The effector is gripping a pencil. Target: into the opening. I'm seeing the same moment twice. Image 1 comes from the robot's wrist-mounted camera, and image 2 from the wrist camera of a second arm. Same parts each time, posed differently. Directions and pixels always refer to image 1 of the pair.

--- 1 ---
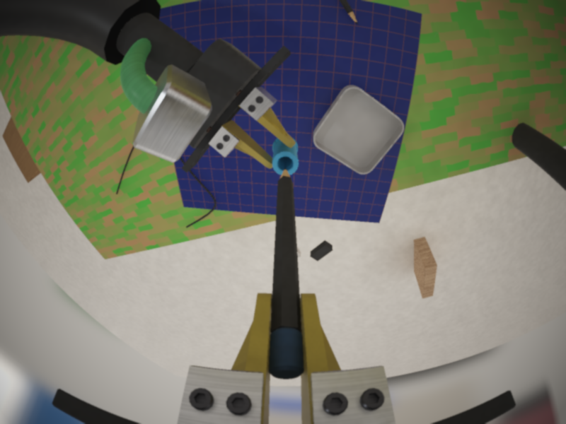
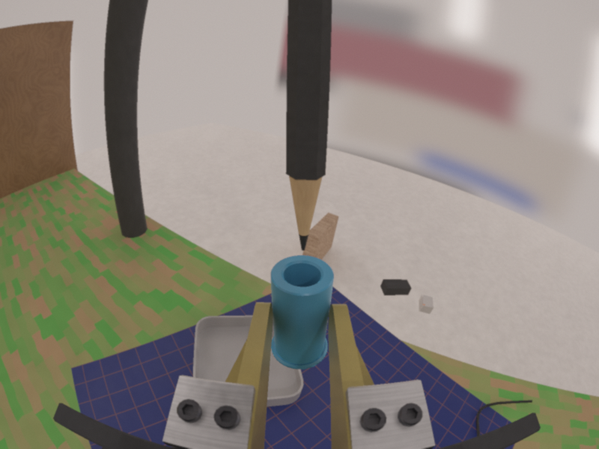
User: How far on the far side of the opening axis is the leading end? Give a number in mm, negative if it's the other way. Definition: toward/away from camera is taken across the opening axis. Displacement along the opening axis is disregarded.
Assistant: 0

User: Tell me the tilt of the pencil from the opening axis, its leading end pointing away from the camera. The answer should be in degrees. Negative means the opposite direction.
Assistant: 0.0

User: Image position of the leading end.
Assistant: (285, 168)

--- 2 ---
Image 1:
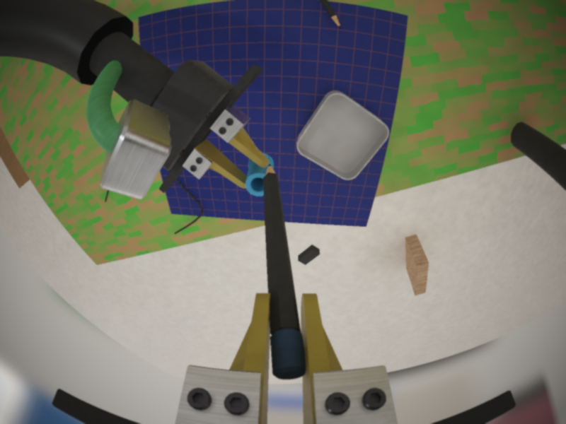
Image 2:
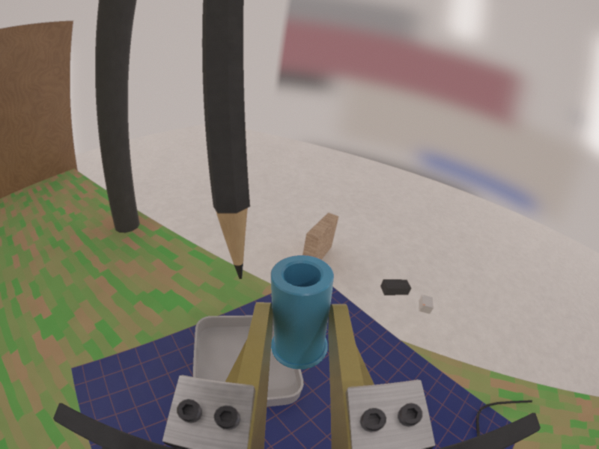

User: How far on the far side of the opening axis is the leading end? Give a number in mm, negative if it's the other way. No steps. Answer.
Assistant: -17

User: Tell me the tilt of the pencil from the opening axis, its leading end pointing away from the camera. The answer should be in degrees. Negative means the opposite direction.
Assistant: -0.7

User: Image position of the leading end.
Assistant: (269, 164)
